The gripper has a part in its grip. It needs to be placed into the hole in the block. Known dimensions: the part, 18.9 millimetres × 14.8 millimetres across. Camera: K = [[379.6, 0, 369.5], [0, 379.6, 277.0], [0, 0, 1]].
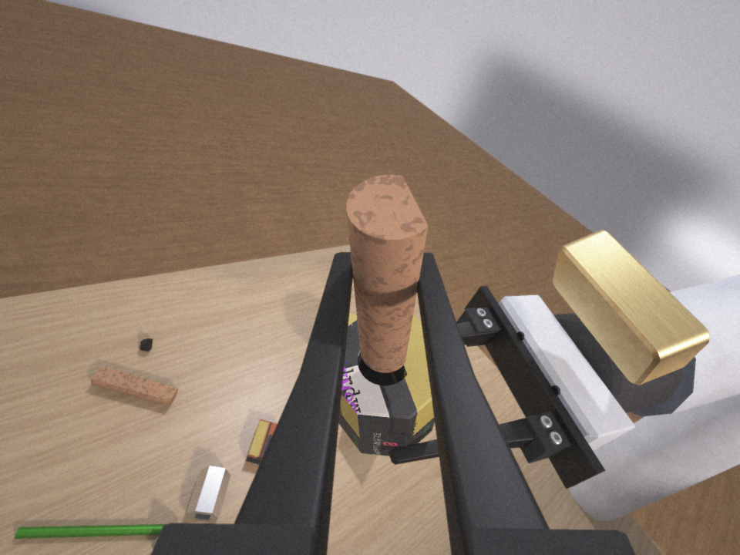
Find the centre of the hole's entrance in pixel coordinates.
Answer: (384, 360)
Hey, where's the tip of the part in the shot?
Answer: (384, 348)
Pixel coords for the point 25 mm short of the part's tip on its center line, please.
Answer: (386, 318)
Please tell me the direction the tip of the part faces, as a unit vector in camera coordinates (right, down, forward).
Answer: [0.02, 0.55, 0.83]
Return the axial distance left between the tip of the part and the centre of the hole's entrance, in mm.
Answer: 10
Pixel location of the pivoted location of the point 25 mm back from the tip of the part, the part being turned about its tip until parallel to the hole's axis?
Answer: (386, 310)
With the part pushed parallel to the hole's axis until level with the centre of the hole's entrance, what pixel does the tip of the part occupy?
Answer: (384, 360)
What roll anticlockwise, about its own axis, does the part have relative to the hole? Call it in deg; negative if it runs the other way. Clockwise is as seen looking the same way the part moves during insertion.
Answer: 0
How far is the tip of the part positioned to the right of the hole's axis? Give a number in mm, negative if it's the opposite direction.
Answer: 0
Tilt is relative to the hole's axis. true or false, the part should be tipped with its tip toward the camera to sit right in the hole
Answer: true
